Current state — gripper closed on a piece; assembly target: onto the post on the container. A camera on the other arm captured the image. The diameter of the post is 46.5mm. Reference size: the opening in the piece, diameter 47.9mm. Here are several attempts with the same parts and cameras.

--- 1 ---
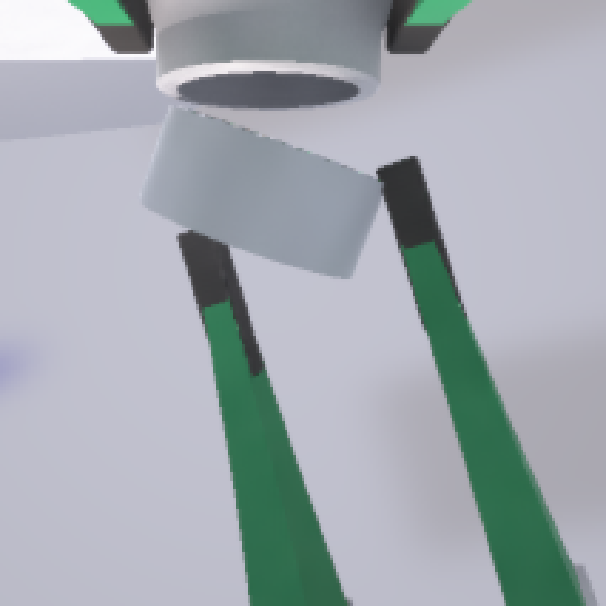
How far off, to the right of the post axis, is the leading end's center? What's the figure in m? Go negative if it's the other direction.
+0.002
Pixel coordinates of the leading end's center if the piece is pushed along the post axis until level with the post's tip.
[280, 100]

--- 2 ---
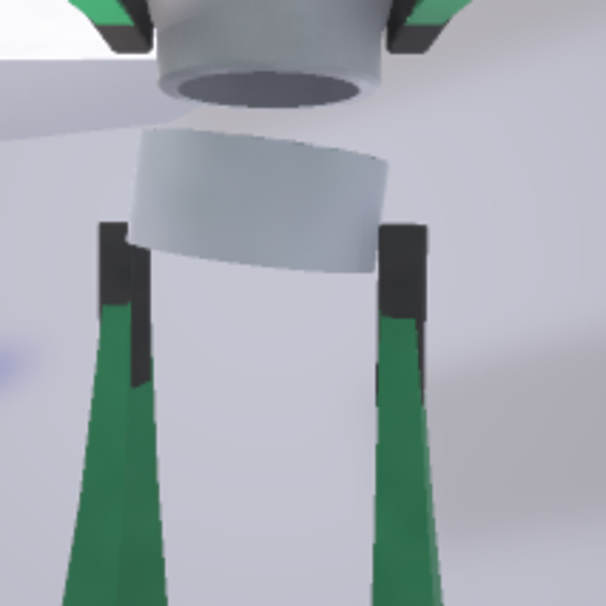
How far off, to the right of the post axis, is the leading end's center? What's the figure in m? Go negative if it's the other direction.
-0.001
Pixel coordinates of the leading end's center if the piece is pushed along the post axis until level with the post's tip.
[264, 88]
